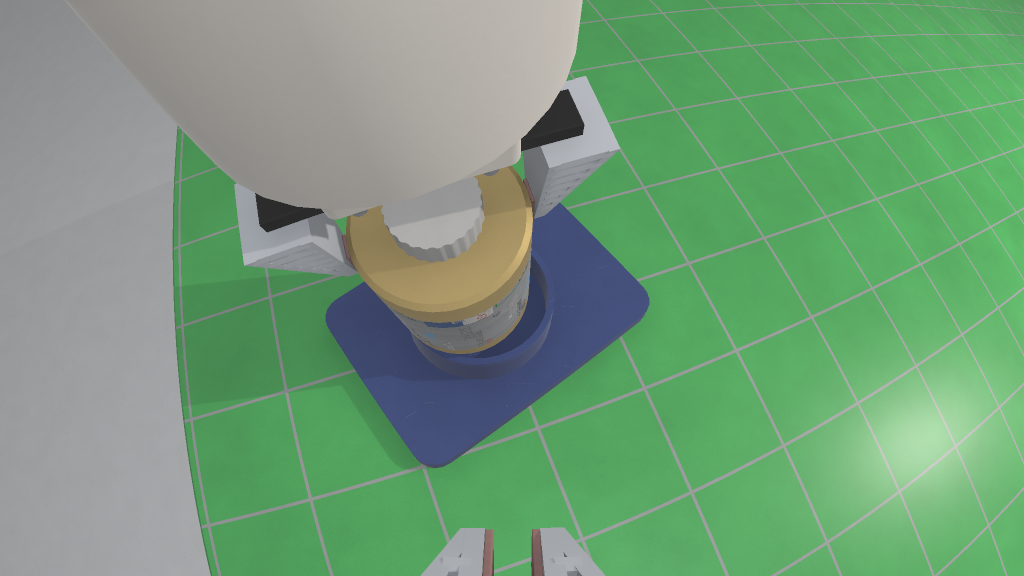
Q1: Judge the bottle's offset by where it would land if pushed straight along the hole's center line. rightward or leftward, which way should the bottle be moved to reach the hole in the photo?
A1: rightward

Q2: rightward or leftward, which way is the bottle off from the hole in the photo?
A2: leftward

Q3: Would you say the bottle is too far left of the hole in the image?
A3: Yes

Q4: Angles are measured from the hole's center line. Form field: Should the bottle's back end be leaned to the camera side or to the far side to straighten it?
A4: The back end should be leaned 12° to the far side.

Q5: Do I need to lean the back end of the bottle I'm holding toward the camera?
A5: No.

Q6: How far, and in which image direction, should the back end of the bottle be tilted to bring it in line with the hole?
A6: 3° to the right

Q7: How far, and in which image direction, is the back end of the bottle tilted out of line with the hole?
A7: 3° to the left

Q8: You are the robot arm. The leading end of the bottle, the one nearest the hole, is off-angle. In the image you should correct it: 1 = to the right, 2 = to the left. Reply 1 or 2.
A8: 2

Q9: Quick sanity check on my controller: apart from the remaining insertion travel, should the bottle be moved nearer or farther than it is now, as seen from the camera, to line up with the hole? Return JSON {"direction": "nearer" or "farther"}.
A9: {"direction": "farther"}

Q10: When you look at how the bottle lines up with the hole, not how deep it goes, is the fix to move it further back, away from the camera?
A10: Yes
